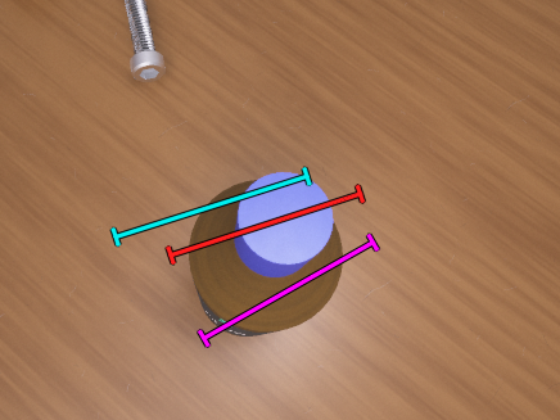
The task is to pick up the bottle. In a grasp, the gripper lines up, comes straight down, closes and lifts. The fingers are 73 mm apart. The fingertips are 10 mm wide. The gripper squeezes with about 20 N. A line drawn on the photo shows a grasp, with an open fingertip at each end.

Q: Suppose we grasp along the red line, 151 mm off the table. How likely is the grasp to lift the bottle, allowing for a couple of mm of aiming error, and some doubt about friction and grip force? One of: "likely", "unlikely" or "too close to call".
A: likely
